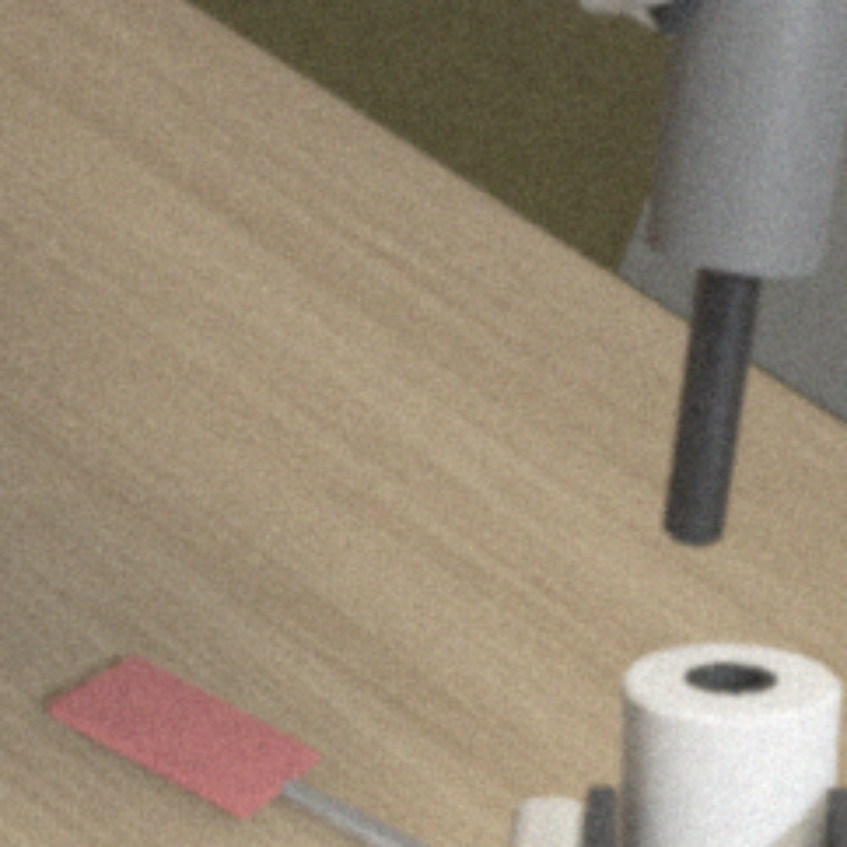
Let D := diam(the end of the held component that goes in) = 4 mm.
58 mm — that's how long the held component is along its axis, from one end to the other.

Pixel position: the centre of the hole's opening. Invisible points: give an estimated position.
(731, 678)
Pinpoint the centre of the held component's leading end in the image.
(691, 540)
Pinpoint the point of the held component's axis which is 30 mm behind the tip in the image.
(763, 40)
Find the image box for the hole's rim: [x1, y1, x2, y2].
[698, 667, 763, 690]
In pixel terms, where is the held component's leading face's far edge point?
(691, 533)
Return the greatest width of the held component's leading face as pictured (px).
44 px
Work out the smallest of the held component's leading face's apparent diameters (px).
14 px
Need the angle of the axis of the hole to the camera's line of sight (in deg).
70°
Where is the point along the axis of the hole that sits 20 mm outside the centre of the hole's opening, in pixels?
(742, 374)
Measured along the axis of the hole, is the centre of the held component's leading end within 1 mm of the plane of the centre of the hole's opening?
No
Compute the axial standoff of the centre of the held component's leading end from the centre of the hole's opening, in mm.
9.6 mm
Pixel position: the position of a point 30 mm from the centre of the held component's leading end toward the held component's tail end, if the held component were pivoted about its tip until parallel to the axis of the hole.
(705, 32)
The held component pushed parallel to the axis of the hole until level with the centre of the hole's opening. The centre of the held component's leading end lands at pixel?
(687, 682)
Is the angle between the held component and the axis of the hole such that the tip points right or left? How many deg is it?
Left, 6°
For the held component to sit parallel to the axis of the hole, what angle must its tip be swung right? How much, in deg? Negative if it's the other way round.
+6
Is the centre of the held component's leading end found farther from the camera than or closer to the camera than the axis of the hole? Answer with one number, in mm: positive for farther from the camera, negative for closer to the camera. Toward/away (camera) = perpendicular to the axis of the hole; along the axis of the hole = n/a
-1.0
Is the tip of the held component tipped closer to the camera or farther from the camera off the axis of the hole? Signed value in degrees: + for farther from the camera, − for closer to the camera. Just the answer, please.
+2
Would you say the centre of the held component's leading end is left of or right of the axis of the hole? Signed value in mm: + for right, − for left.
-2.9
